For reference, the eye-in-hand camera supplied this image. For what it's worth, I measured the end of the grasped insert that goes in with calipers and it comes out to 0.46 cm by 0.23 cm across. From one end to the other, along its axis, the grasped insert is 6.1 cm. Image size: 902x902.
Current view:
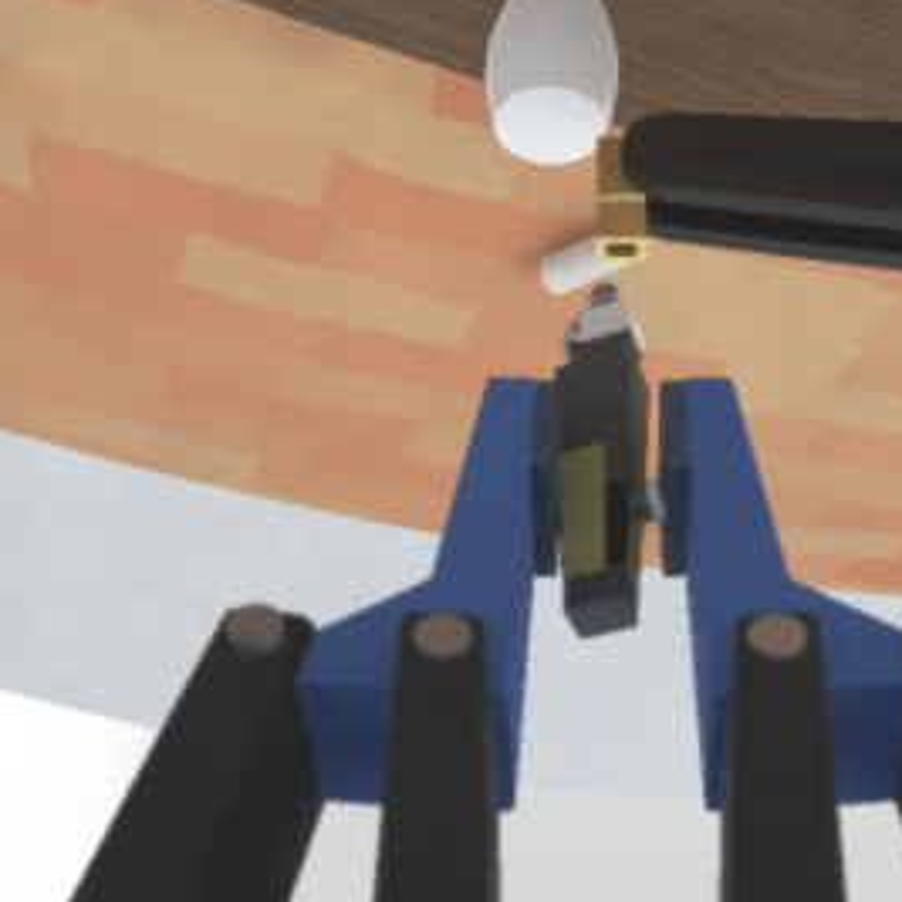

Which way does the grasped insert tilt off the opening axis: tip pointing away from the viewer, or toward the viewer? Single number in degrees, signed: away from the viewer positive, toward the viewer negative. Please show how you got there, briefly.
If it were straight, the grasped insert would be seen about 48° from end-on
It's seen about 32° from end-on
Its rear end leans 48 - 32 = 16° toward the viewer, so its tip points away from the viewer
Final answer: +16
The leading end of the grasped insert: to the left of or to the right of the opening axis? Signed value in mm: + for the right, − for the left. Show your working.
Tip at (603, 285), opening at (621, 250)
Gap along the axis ≈ 11.1 mm
Pushed straight in, it lands at (603, 228)
Its miss has a component of 17.6 px to the left
Scale that way ≈ 6.88 px/mm
Offset = 17.6 / 6.88 = 2.6 mm
Final answer: -2.6
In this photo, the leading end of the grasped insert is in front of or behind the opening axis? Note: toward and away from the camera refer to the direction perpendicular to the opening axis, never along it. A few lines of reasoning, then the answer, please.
Tip at (603, 285), opening at (621, 250)
Gap along the axis ≈ 11.1 mm
Pushed straight in, it lands at (603, 228)
Its miss has a component of 21.9 px toward the viewer
Scale that way ≈ 4.8 px/mm
Offset = 21.9 / 4.8 = 4.6 mm
Final answer: In front
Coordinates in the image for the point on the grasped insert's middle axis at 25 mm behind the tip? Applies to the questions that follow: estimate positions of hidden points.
(602, 395)
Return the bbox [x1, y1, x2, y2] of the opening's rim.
[604, 243, 638, 256]
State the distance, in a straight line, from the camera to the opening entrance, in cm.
17.6 cm
